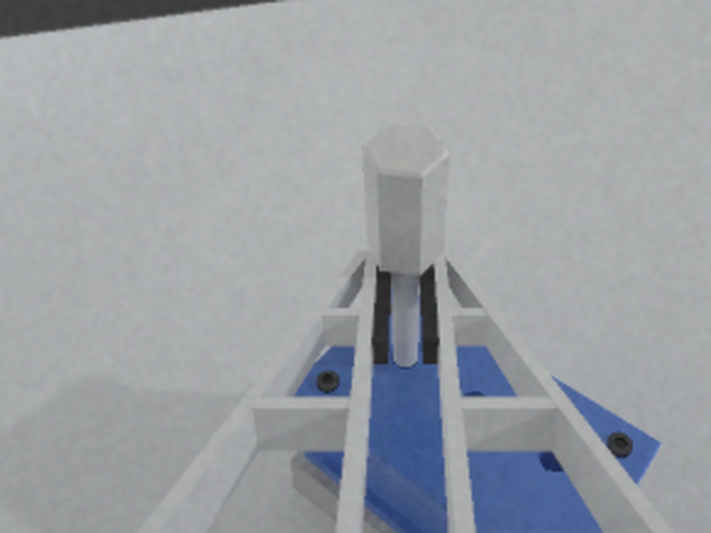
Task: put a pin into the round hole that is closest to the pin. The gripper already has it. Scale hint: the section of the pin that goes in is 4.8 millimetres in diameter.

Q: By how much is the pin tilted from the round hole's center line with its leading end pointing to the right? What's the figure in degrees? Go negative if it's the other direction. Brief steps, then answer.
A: Leading end at [405, 357]
50 mm back along its center line: [405, 167]
If it were straight, that would be at [397, 161]
The difference has a component of 8.1 px to the right
At about 6.87 px/mm, that's 8.1 / 6.87 = 1.2 mm
Its tail end leans asin(1.2 / 50) = 1° that way, so its leading end points to the left
Answer: -1
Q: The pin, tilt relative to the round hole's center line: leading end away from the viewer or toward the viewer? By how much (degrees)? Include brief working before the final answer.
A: Leading end at [405, 357]
50 mm back along its center line: [405, 167]
If it were straight, that would be at [397, 161]
The difference has a component of 5.9 px toward the viewer
At about 4.52 px/mm, that's 5.9 / 4.52 = 1.3 mm
Its tail end leans asin(1.3 / 50) = 1° that way, so its leading end points away from the viewer
Answer: 1 deg away
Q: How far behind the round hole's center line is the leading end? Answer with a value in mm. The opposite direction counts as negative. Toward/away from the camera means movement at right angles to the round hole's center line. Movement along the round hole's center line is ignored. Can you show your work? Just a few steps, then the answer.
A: Leading end at [405, 357], round hole at [404, 357]
Gap along the axis ≈ 1.5 mm
Pushed straight in, it lands at [405, 361]
Its miss has a component of 4.0 px toward the viewer
Scale that way ≈ 4.36 px/mm
Offset = 4.0 / 4.36 = 0.9 mm
Answer: -0.9
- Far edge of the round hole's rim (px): [404, 346]
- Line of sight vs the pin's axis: 33 deg
